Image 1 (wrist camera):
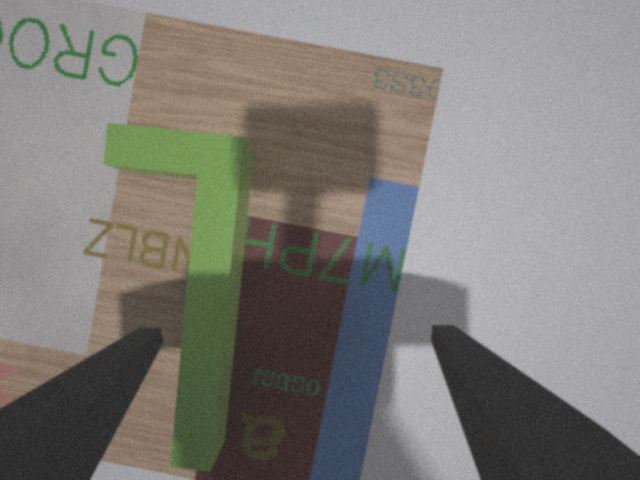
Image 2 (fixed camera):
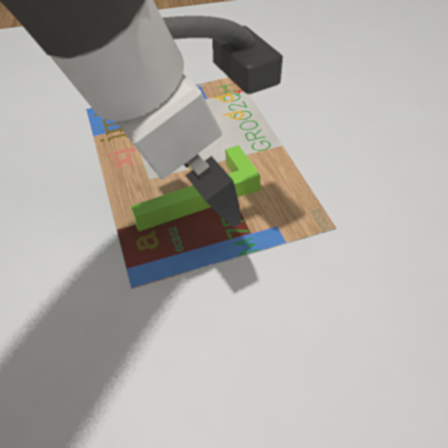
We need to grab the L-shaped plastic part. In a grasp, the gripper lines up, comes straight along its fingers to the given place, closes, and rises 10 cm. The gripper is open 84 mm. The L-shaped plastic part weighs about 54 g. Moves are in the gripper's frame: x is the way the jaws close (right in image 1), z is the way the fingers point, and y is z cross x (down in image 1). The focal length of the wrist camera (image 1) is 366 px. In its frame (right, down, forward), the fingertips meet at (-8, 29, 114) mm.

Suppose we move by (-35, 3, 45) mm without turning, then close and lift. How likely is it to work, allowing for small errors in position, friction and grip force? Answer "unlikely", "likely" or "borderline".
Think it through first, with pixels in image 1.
Open fingertips: (125, 277) and (319, 275)
Their height above the table: 8 mm
Way in: clear.
The fingers overlap it by 15 mm from their tips.
Width at the pads: 17 mm
Once gripped, the pads press on it about 5° from head-on.
Weight: about 54 g
Center of mass: (203, 267)
The pads can hold that.
Answer: likely

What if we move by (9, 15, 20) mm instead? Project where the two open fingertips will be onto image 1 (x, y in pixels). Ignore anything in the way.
(214, 335) and (437, 333)

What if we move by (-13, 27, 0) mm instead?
(137, 400) and (384, 398)
